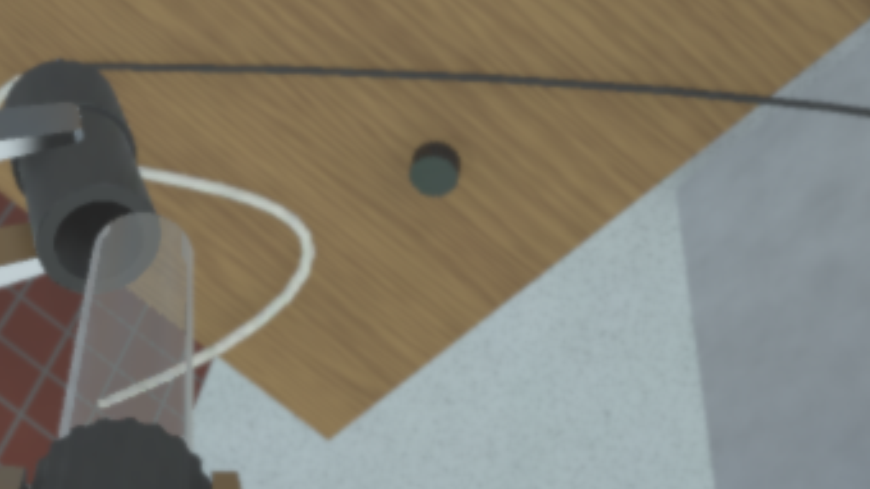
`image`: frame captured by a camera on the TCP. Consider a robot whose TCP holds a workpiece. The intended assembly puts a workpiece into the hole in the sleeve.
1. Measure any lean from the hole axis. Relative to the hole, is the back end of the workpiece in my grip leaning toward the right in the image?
No
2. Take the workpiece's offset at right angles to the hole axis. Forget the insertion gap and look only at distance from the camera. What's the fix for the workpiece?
Move it away from the camera.
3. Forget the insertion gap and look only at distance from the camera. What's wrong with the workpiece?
Too close to the camera.
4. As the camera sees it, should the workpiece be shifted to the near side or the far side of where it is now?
the far side
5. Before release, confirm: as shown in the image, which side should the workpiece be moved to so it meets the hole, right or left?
Left
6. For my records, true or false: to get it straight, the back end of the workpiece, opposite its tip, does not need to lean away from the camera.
False
